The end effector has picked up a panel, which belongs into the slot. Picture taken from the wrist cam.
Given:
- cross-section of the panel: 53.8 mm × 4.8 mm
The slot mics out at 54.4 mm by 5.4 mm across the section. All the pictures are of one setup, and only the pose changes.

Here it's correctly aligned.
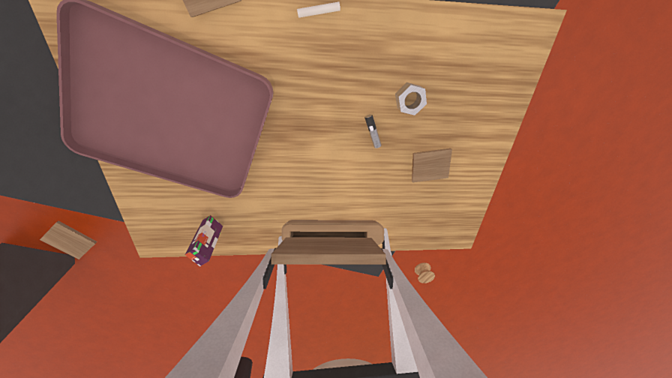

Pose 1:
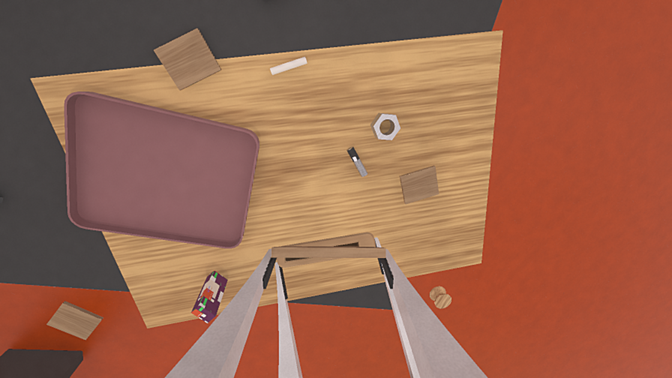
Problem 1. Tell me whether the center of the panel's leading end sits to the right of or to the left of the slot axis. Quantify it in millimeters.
5.2 mm right
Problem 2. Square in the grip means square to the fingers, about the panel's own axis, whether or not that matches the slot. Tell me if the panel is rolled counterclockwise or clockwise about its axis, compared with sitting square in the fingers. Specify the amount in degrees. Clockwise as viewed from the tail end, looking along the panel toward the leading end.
0°
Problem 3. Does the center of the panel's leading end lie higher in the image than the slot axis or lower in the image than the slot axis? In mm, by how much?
2.0 mm higher
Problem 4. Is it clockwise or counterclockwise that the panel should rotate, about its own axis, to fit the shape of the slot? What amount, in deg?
9° counterclockwise
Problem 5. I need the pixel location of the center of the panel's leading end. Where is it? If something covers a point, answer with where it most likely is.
[328, 250]

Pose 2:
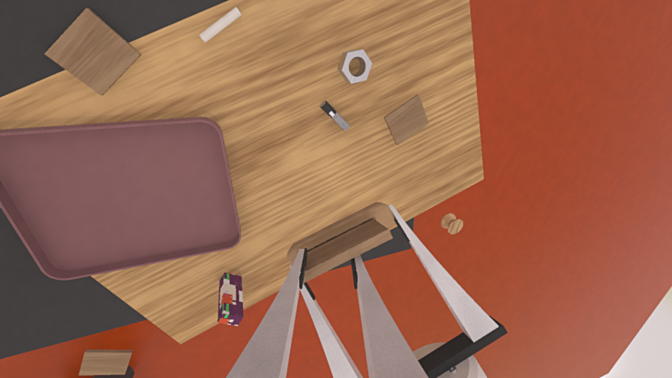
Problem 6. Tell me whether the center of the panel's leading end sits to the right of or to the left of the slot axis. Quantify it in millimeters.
0.1 mm left
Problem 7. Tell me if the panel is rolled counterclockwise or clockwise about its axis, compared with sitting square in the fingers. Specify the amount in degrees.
27° counterclockwise
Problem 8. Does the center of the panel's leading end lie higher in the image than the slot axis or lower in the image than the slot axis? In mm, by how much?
0.1 mm lower
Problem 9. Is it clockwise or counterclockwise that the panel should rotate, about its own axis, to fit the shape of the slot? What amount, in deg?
0°
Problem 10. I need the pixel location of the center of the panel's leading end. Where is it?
[337, 241]

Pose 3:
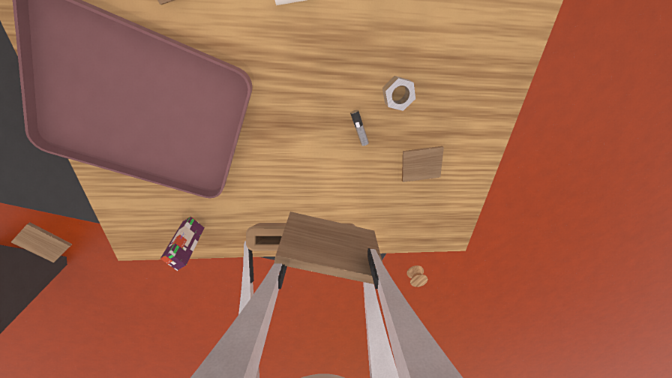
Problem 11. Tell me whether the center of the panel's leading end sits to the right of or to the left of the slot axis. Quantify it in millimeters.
21.5 mm right
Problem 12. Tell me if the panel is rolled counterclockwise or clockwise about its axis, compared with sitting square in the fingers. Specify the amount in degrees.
14° clockwise
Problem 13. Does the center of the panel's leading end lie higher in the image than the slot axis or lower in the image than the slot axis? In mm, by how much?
10.8 mm higher
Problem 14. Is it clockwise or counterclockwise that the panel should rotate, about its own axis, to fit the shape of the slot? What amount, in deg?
14° counterclockwise
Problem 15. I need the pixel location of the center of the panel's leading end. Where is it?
[332, 224]

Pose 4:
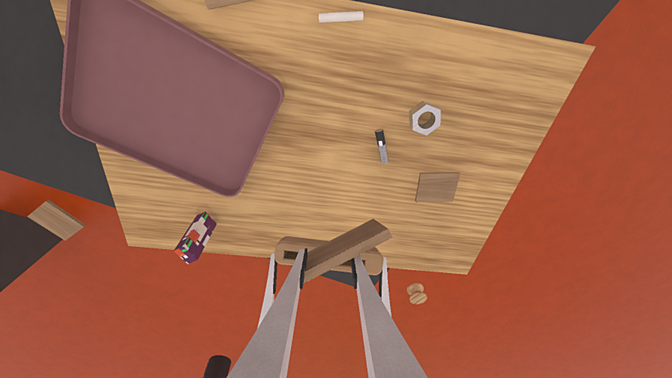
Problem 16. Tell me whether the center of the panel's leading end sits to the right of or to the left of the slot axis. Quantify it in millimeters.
8.0 mm right
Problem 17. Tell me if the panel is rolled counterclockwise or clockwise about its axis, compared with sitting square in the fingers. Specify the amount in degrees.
27° counterclockwise
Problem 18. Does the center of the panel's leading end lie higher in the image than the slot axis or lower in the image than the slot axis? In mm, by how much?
13.8 mm higher
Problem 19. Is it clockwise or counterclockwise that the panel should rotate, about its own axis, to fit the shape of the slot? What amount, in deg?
34° clockwise
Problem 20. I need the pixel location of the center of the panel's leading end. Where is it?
[337, 241]

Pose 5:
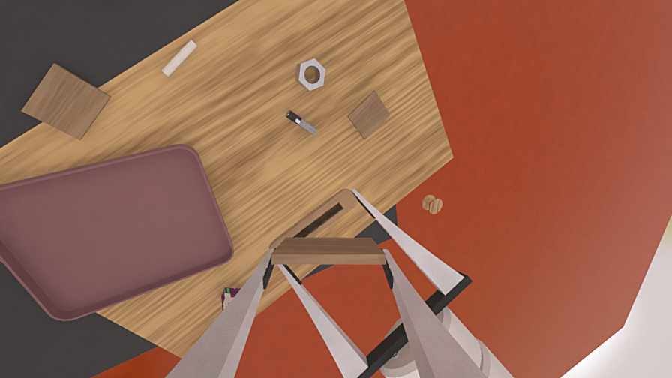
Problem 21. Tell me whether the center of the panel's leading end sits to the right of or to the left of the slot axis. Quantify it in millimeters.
12.3 mm right
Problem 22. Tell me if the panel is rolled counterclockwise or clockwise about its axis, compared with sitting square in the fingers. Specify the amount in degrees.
0°
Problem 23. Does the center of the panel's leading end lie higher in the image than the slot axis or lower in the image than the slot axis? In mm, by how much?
5.5 mm lower
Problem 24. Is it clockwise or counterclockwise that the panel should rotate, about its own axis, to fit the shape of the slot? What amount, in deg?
37° counterclockwise
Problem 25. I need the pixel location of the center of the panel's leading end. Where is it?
[328, 241]

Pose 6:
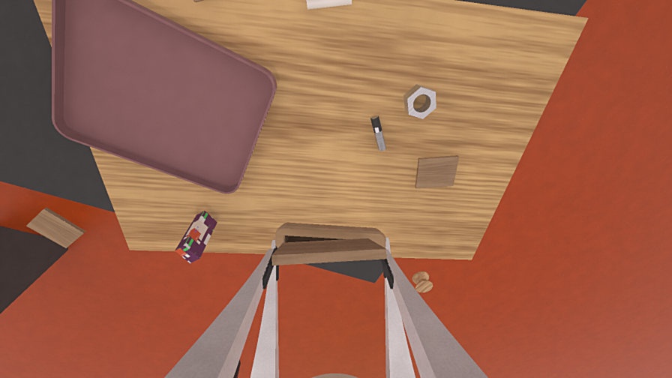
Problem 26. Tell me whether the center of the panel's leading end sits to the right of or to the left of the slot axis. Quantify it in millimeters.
0.0 mm
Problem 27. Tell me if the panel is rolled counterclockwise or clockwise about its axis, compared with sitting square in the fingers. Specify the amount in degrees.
3° counterclockwise
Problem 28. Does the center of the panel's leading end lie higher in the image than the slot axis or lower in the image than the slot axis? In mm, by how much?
0.0 mm
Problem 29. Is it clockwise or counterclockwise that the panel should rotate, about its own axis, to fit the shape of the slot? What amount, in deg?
6° clockwise
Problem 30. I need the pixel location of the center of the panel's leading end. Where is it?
[326, 244]

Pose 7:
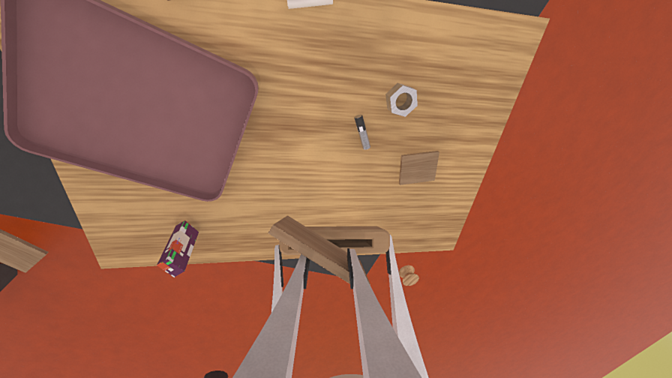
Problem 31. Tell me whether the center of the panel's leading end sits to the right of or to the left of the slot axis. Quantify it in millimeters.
6.7 mm left
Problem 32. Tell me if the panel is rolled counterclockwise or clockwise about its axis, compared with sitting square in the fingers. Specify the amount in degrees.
32° clockwise
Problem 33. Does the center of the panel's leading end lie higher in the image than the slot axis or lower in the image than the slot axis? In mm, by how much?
2.7 mm higher
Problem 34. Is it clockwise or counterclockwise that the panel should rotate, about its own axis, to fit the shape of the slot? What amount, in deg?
32° counterclockwise
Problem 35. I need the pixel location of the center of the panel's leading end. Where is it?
[322, 241]
